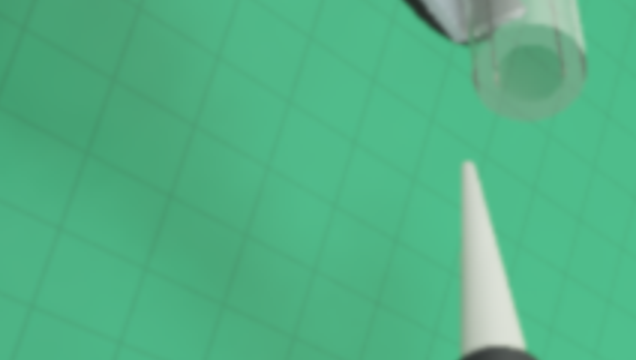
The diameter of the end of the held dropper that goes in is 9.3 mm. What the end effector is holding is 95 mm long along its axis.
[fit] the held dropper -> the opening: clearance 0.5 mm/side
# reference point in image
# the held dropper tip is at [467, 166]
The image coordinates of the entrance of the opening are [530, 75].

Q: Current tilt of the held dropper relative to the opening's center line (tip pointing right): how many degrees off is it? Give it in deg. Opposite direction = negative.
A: -1

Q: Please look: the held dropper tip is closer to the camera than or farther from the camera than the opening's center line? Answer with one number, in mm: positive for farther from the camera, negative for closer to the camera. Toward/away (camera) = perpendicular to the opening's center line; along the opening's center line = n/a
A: 9.3

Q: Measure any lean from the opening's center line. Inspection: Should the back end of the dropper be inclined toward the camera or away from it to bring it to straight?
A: The back end should be inclined 5° away from the camera.

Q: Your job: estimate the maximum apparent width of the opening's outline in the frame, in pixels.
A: 70

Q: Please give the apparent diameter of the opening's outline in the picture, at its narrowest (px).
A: 59

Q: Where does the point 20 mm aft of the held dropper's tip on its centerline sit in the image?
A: [480, 262]

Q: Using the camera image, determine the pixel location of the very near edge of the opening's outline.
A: [527, 44]

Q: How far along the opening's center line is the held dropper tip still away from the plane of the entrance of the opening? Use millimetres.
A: 7.0 mm

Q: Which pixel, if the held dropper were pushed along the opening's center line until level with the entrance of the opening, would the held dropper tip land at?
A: [464, 132]

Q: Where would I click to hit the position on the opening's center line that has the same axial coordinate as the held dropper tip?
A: [535, 110]
